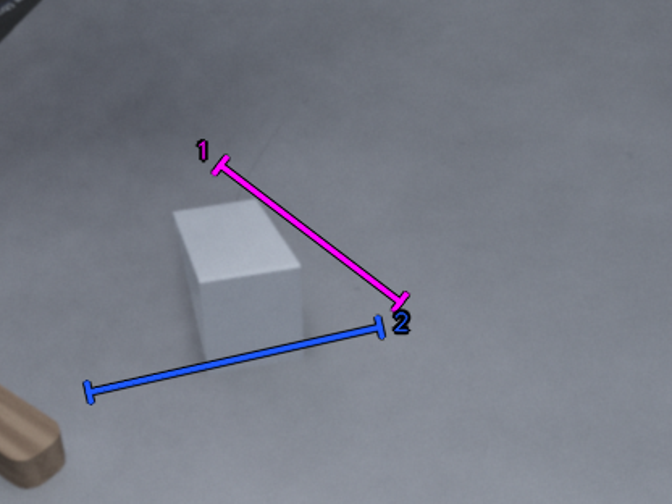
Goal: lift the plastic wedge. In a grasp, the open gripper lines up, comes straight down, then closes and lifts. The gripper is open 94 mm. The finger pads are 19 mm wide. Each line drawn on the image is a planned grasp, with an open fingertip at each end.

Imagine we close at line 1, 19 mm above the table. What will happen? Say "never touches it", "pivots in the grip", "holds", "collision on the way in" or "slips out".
slips out
